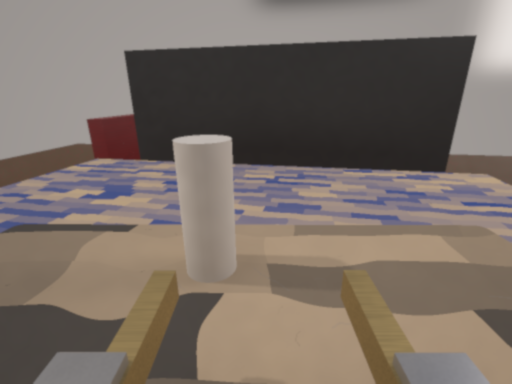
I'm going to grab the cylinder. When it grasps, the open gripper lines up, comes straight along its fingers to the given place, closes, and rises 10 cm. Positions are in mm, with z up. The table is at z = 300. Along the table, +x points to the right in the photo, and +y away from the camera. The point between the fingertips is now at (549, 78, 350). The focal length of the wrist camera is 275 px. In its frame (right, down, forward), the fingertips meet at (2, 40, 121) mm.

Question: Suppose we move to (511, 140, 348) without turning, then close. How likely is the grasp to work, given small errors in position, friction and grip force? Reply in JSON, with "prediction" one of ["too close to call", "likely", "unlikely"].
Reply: {"prediction": "unlikely"}

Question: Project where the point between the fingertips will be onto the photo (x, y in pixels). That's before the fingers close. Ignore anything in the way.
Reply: (200, 224)

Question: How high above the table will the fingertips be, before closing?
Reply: 48 mm

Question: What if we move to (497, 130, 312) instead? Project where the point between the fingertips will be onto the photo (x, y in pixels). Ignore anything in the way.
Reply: (181, 280)

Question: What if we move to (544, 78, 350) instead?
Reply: (248, 282)
